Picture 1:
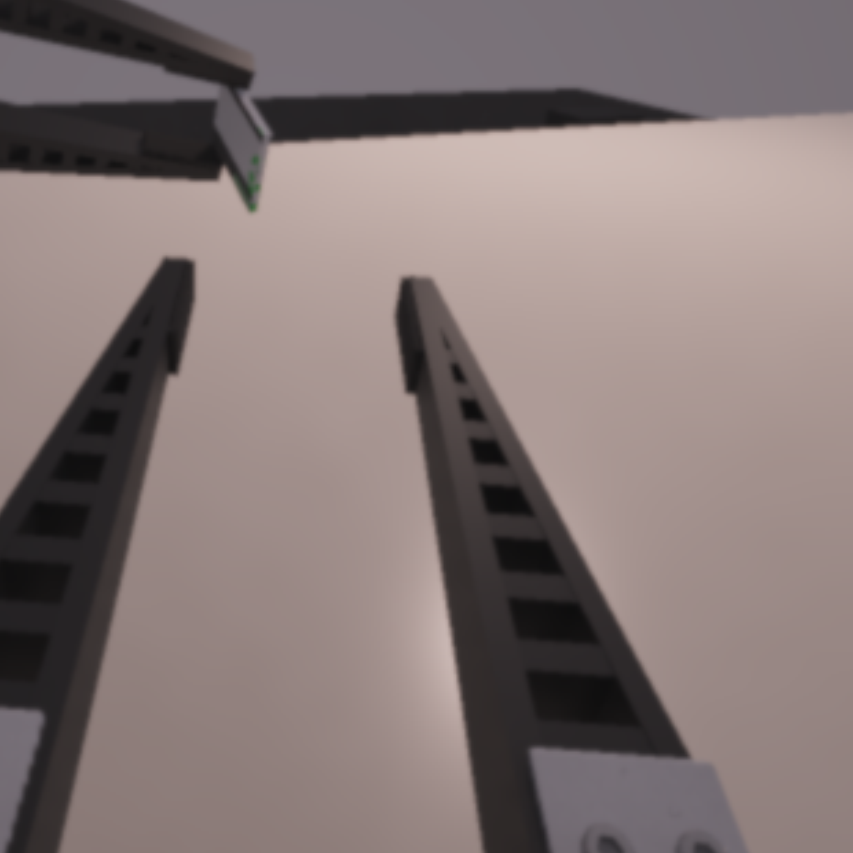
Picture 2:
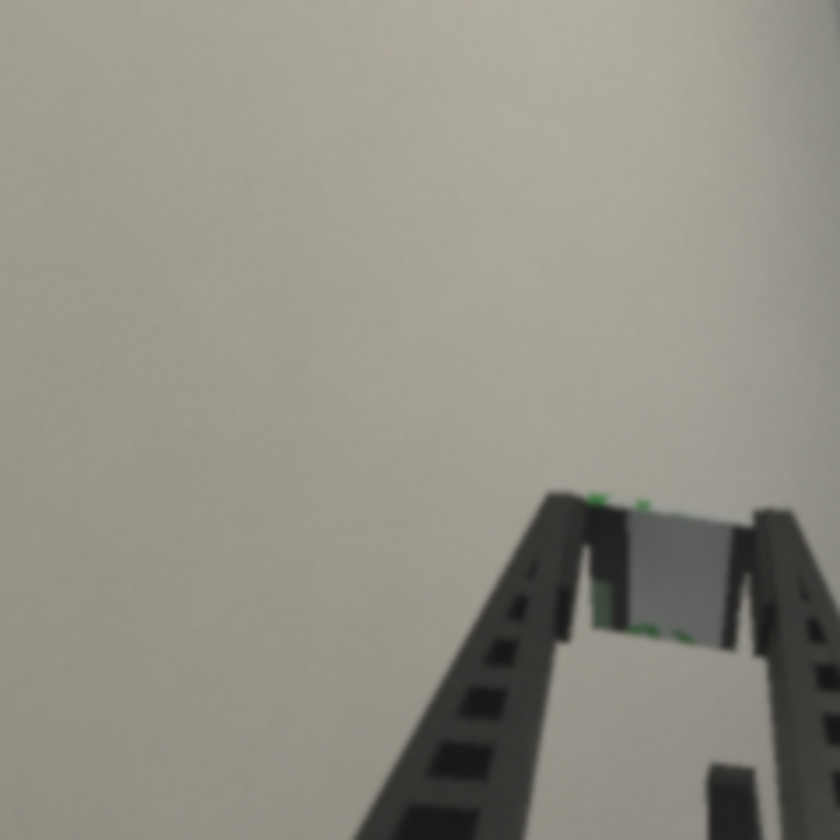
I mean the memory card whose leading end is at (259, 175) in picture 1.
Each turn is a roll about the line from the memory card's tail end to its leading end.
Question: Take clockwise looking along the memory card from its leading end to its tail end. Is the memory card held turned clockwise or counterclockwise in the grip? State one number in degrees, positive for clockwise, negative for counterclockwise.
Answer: -8

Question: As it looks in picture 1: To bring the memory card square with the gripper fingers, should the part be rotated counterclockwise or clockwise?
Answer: Clockwise

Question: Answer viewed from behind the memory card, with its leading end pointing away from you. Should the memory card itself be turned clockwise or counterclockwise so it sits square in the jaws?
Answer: Counterclockwise

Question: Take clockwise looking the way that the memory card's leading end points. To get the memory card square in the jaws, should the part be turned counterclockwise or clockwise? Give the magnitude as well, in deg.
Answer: Counterclockwise, 8°
